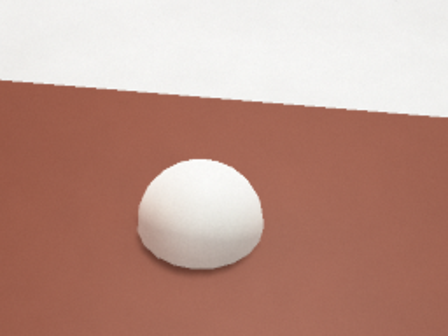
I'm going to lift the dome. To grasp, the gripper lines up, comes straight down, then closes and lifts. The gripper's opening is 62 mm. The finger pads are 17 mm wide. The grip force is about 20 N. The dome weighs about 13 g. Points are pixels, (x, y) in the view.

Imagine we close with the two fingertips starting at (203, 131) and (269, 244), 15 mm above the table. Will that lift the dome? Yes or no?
No
